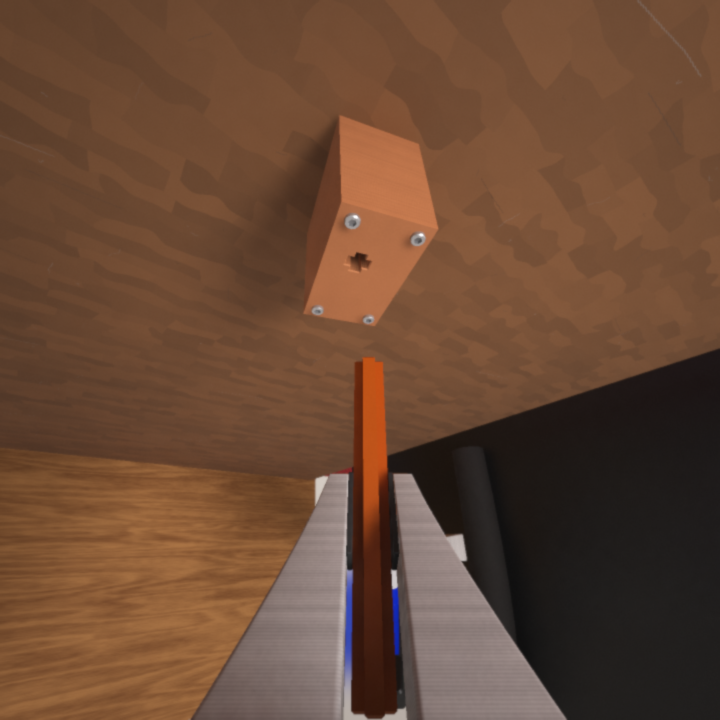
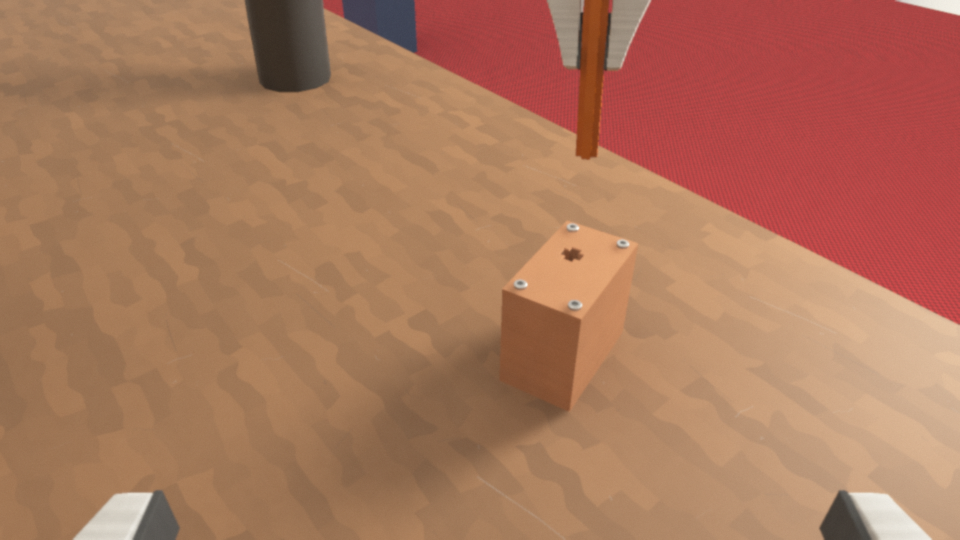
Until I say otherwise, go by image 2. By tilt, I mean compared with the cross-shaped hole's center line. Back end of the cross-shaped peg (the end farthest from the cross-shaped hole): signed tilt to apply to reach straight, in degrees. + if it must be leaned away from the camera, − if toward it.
-3°

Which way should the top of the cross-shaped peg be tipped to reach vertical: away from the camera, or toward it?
toward

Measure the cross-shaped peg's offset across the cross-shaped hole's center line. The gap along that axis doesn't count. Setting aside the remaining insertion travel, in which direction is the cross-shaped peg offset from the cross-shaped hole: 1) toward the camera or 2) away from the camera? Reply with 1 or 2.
2

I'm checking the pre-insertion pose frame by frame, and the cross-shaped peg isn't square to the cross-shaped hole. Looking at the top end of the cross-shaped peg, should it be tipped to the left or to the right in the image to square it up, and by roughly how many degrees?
To the right, about 2°

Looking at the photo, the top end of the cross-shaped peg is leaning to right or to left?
left

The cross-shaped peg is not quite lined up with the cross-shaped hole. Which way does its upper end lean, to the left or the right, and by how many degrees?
To the left, 2°

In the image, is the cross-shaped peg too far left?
No

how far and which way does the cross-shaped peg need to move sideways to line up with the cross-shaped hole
1.6 mm left

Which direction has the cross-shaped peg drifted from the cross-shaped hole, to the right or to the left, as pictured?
It has drifted to the right.

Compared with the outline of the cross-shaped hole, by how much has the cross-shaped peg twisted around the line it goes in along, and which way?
Anticlockwise, 20°.
